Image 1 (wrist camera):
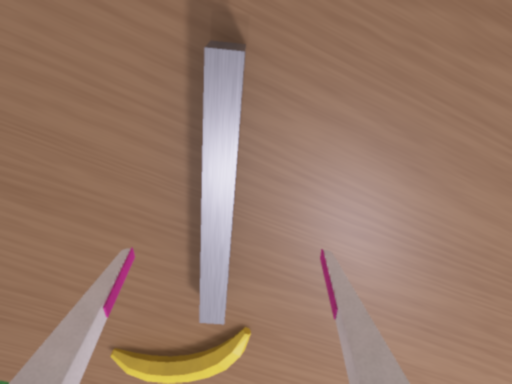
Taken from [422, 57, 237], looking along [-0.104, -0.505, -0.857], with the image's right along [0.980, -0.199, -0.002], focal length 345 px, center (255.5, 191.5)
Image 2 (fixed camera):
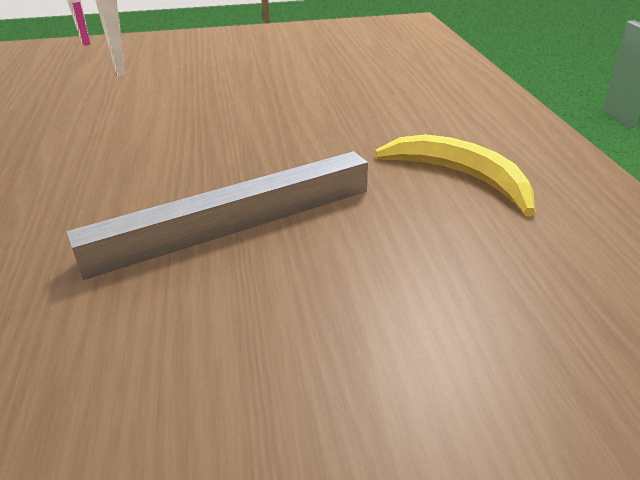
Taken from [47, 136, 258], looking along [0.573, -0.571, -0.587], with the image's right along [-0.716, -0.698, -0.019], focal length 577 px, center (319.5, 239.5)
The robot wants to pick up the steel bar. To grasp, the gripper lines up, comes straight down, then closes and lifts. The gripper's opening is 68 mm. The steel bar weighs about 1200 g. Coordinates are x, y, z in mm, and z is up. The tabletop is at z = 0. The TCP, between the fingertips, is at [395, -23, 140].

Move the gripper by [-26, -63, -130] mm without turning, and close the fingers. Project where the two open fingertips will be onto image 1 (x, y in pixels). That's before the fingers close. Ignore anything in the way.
[183, 207] and [269, 208]

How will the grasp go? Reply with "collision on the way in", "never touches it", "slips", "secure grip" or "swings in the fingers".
secure grip
